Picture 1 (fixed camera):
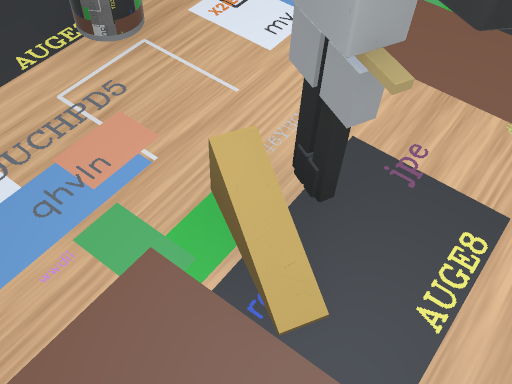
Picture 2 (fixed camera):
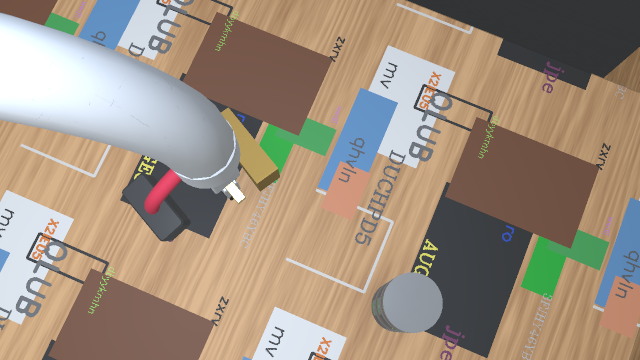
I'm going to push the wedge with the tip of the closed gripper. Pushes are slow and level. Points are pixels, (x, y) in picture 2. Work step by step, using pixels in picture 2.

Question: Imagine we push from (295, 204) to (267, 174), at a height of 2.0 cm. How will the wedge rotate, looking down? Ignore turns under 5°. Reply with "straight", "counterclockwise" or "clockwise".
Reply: Center of mass: (250, 156)
Looking along the push, its line passes 0.1 cm left of the center of mass.
That leaves almost no lever to turn it.
Answer: straight
